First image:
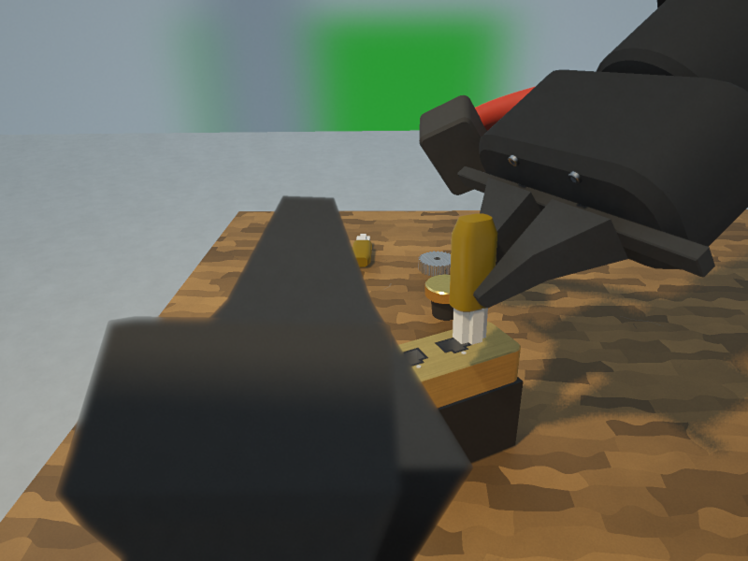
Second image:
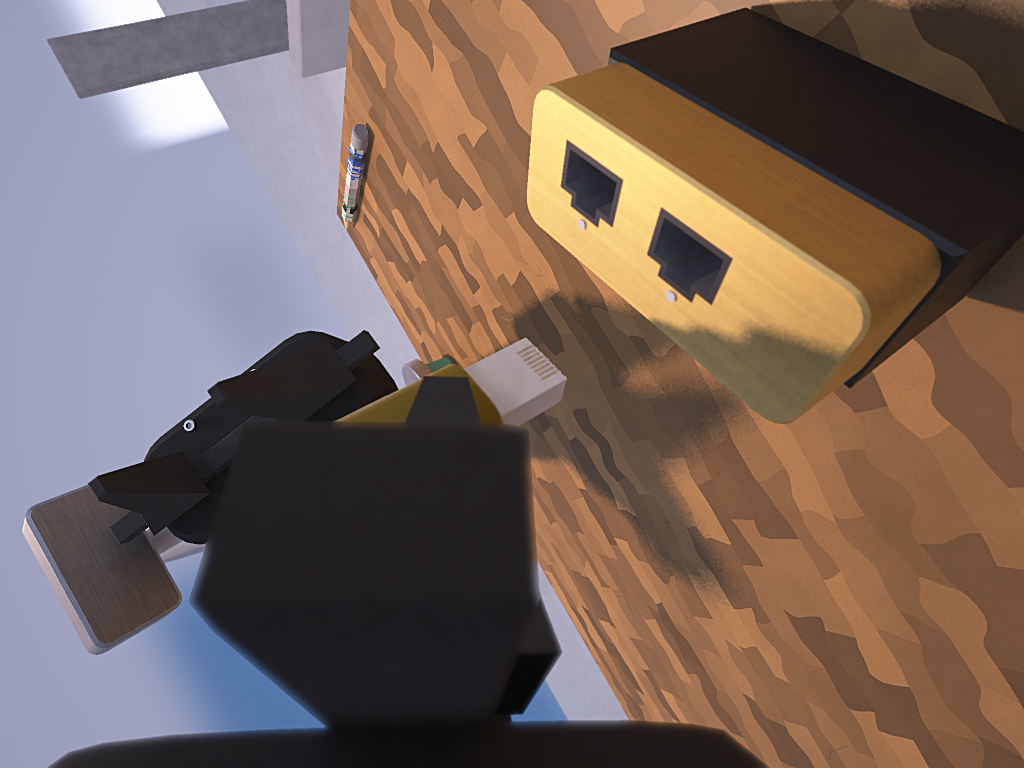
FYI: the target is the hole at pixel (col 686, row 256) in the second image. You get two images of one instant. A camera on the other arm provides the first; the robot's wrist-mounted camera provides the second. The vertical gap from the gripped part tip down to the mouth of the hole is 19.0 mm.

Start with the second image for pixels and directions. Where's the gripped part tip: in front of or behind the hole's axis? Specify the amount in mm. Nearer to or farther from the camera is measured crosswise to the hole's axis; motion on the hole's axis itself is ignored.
24.4 mm behind

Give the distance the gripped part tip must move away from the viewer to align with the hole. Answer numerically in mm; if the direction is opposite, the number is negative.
-24.4

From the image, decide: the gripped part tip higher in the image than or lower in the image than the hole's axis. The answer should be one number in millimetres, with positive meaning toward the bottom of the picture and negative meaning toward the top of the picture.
5.0

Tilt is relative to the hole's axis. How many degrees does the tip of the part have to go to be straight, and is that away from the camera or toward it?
2.7°, toward the camera

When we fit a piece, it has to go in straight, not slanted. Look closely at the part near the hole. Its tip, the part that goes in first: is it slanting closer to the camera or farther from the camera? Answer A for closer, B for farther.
B

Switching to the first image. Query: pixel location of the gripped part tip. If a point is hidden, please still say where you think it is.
(469, 337)

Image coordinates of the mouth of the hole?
(453, 343)

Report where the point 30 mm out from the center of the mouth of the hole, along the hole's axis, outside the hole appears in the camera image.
(456, 285)

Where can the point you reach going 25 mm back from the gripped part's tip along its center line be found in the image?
(472, 280)

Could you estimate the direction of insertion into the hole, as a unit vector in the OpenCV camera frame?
[0.02, 0.89, 0.45]

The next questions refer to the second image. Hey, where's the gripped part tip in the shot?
(544, 368)

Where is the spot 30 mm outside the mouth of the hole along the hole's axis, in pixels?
(535, 336)

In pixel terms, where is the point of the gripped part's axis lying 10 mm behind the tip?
(500, 392)

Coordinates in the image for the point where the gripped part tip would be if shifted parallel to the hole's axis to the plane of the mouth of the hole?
(620, 325)

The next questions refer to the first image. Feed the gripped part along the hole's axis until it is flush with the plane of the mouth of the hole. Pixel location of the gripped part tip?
(466, 376)
